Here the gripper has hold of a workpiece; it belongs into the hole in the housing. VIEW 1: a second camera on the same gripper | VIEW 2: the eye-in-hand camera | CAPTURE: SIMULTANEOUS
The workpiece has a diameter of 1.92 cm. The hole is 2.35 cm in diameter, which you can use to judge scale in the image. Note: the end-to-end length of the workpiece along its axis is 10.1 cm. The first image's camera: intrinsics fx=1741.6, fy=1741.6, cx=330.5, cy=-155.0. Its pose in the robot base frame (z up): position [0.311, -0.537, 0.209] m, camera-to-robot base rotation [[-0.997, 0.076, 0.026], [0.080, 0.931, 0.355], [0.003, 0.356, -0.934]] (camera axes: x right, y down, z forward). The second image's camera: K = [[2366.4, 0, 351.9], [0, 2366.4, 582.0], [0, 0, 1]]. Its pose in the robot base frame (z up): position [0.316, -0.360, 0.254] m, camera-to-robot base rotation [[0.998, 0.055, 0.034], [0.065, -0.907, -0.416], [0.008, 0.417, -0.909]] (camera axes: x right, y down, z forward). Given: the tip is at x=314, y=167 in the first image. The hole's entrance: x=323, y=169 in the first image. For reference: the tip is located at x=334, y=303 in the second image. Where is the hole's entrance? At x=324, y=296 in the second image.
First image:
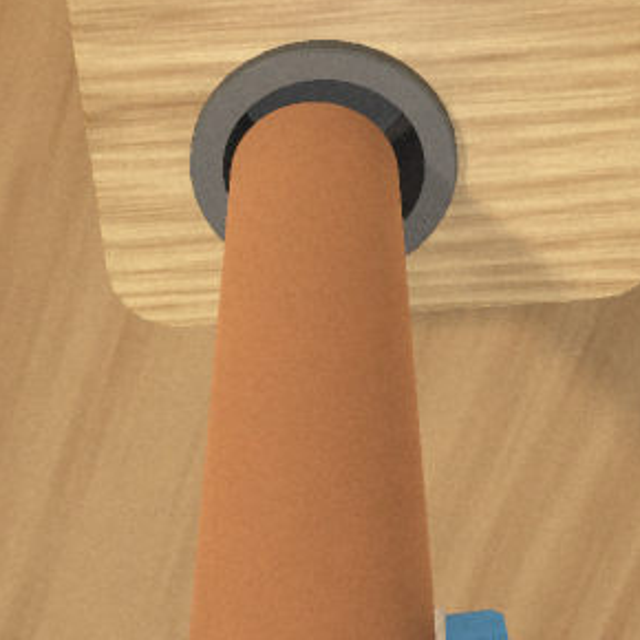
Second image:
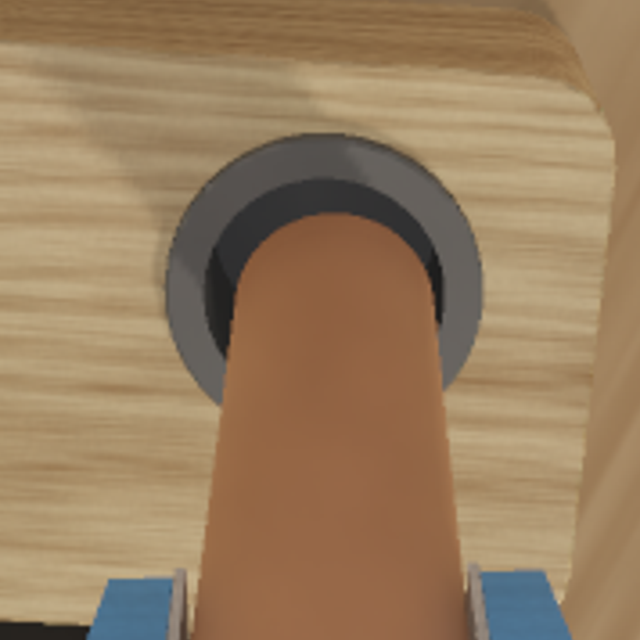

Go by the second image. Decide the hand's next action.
It's lined up and straight, so guide it straight in.
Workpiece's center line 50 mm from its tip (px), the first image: x=313, y=461
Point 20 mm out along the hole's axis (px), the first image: x=323, y=270
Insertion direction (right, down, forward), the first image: [0.00, -0.36, 0.93]
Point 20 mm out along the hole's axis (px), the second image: x=323, y=365
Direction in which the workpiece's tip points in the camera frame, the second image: [0.00, -0.42, 0.91]
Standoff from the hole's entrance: 0.2 mm
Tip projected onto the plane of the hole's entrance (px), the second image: x=334, y=302
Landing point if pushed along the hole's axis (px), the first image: x=314, y=166
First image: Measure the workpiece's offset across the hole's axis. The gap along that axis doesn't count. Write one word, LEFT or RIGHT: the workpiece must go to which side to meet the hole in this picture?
RIGHT
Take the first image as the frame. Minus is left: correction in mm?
1.1 mm
